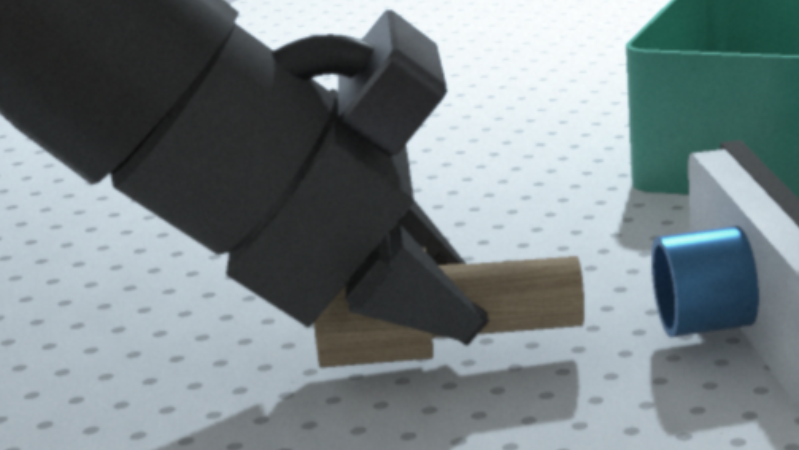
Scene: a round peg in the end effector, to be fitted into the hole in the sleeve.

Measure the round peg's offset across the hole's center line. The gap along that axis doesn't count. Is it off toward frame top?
Yes

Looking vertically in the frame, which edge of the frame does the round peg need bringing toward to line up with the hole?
The bottom edge

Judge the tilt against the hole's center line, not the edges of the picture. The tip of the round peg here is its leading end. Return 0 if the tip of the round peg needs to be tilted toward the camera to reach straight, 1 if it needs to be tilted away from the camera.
1

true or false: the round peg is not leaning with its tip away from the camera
true

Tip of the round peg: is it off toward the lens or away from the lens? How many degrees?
Toward the lens, 3°

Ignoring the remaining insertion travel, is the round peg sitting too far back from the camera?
Yes.

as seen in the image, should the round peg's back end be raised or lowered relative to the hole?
it should be lowered.
